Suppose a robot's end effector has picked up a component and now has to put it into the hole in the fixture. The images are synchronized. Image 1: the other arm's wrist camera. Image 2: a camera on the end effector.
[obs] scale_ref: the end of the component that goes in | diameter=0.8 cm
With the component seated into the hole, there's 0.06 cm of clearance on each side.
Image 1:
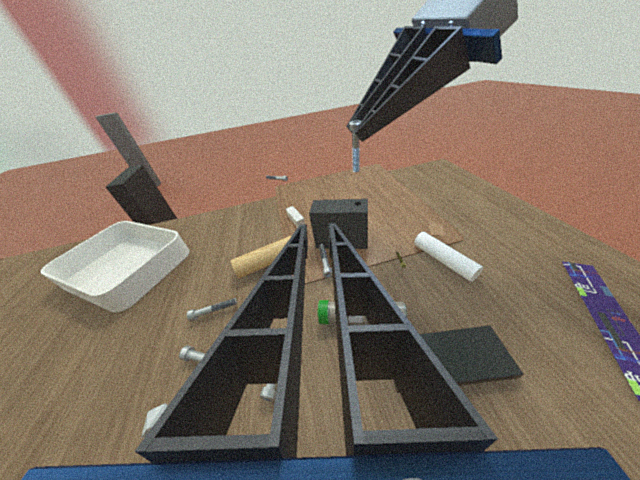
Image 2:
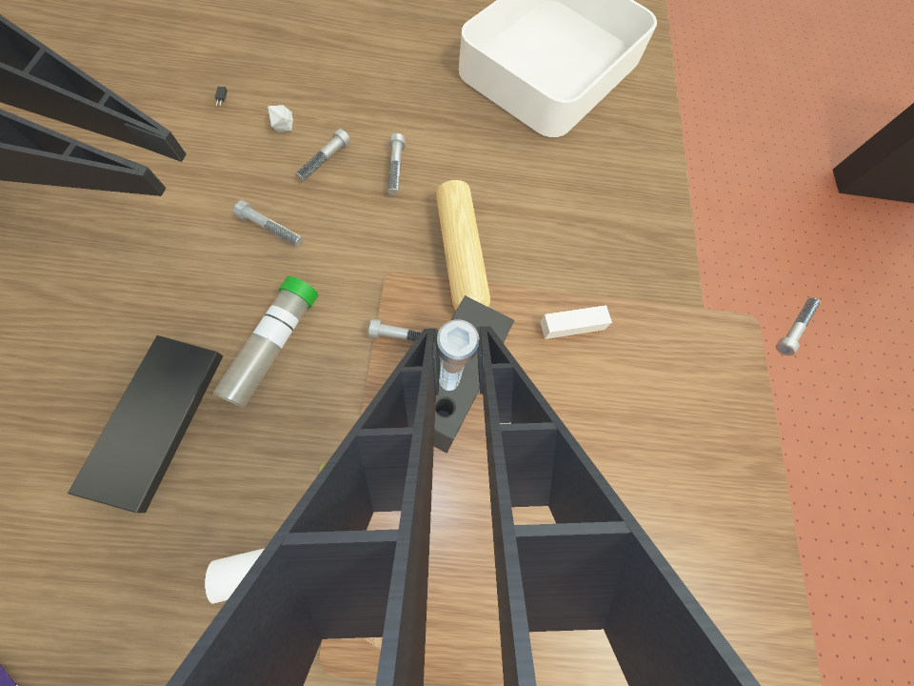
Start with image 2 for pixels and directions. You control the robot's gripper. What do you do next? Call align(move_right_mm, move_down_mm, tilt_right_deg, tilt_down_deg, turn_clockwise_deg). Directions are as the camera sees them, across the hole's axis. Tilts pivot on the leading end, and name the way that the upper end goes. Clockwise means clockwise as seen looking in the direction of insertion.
align(0.1, 1.4, 0, -1, 0)
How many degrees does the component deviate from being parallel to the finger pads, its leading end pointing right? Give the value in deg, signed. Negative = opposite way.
-5.7
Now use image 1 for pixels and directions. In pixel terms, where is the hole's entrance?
(358, 203)
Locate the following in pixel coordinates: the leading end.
(356, 170)
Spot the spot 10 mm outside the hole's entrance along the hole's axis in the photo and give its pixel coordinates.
(357, 196)
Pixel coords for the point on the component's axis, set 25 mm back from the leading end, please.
(355, 148)
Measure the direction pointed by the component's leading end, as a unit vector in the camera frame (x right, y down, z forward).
[0.11, 0.78, 0.62]
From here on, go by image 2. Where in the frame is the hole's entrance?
(444, 407)
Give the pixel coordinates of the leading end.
(449, 381)
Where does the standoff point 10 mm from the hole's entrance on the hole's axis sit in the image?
(445, 402)
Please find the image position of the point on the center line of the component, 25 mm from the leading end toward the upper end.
(453, 363)
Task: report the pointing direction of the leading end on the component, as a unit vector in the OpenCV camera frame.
[-0.09, 0.34, 0.94]
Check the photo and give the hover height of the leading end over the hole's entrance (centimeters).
4.3
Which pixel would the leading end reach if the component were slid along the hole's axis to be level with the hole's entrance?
(444, 404)
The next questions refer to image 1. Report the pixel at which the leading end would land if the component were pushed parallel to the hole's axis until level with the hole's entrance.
(357, 203)
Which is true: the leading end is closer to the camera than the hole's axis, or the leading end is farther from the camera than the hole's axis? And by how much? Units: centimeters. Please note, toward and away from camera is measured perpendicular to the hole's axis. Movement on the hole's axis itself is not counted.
0.1 cm closer
